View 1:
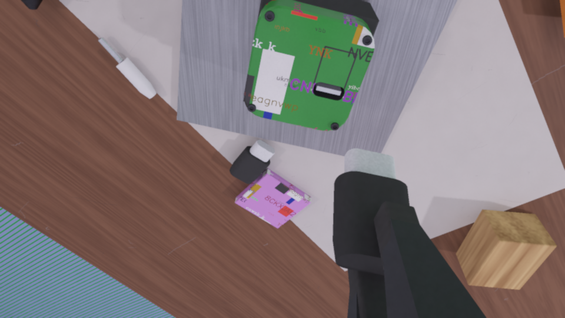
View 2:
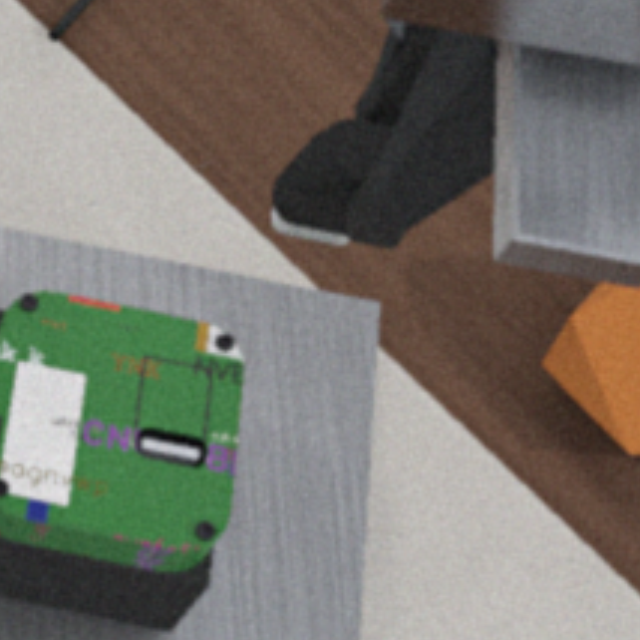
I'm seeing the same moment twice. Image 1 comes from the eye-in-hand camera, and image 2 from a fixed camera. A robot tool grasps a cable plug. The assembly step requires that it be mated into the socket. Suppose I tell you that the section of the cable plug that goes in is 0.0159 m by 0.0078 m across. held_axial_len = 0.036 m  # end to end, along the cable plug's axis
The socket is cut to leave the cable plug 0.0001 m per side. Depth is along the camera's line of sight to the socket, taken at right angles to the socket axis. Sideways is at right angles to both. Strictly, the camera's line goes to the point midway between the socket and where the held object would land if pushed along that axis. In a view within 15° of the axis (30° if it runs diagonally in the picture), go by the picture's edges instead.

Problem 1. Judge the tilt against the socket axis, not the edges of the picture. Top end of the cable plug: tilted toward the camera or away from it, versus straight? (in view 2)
Toward
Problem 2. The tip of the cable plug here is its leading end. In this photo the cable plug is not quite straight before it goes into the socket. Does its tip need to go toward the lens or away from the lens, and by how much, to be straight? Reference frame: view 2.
Toward the lens, 14°
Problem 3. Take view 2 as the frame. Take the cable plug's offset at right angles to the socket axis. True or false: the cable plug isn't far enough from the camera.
False
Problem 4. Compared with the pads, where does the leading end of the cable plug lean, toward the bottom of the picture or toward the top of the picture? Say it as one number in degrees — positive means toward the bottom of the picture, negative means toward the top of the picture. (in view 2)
-15
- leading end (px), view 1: (369, 158)
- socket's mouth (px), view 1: (328, 91)
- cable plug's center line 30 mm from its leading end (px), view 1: (373, 244)
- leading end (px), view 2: (313, 220)
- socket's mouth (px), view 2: (171, 447)
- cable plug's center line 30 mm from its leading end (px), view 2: (369, 166)
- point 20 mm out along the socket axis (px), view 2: (197, 407)
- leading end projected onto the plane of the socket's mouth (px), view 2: (201, 394)
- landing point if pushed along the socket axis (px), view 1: (348, 66)
